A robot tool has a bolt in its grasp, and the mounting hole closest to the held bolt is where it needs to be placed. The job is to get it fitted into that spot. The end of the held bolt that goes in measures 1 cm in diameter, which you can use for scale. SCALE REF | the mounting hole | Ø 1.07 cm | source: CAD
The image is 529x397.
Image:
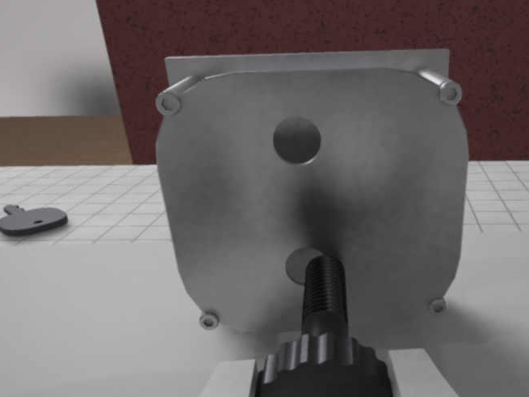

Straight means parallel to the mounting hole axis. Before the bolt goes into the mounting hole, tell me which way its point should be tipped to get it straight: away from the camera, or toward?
Away
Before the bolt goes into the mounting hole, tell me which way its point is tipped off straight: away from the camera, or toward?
Toward
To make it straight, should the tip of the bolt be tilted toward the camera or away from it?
The tip should be tilted 4° away from the camera.
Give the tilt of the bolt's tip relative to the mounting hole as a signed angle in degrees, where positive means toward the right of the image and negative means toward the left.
+2°
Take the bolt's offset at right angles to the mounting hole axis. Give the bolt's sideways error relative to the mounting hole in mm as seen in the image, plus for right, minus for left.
+4.5 mm
